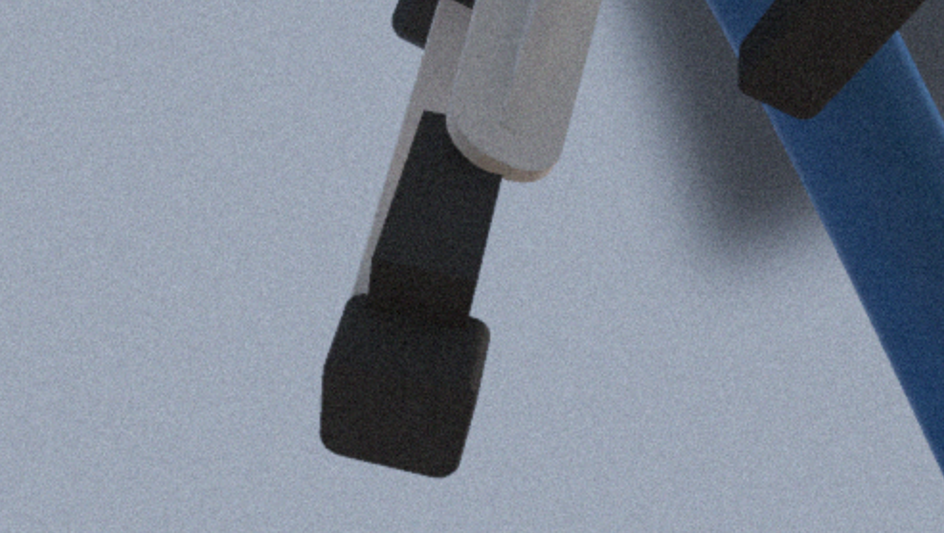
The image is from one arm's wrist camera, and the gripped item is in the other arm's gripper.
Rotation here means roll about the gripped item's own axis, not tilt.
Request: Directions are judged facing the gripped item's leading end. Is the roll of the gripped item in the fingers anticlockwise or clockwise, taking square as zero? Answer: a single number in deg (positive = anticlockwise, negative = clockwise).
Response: 17

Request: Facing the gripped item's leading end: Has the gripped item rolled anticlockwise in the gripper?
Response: yes

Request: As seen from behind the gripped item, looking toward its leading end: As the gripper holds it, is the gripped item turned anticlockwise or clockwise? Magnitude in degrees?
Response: clockwise, 17 degrees

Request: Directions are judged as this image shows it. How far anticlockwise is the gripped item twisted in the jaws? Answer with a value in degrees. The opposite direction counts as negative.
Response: 17
